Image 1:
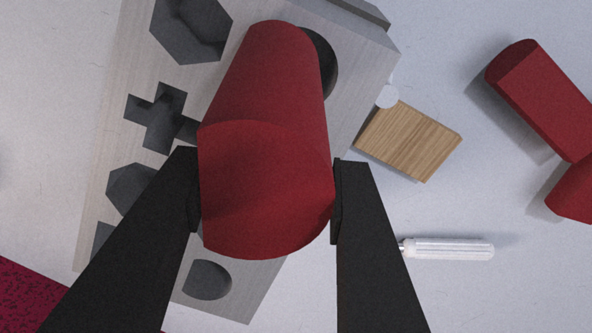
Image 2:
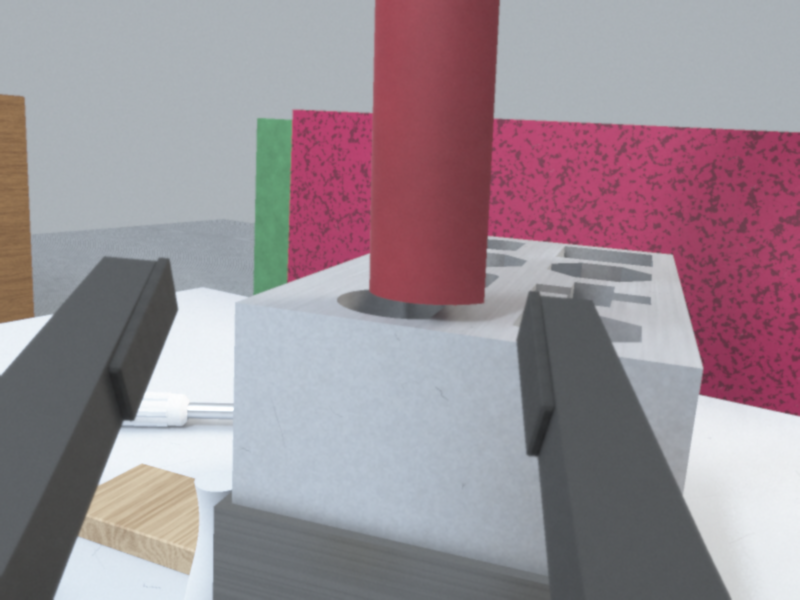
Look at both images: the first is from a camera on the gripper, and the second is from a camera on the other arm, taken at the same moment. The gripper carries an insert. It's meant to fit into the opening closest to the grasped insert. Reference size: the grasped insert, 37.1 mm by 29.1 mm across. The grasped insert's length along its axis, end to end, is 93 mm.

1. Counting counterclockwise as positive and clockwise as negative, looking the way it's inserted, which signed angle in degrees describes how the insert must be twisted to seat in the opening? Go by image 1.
-18.7°
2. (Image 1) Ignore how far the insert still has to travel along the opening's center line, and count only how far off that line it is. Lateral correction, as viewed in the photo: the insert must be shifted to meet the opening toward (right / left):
Right
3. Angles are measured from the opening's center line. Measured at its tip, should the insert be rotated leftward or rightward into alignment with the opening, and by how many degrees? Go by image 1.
Rightward, 2.1°
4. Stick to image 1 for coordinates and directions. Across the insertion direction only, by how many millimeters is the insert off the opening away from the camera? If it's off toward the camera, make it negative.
-1.4 mm
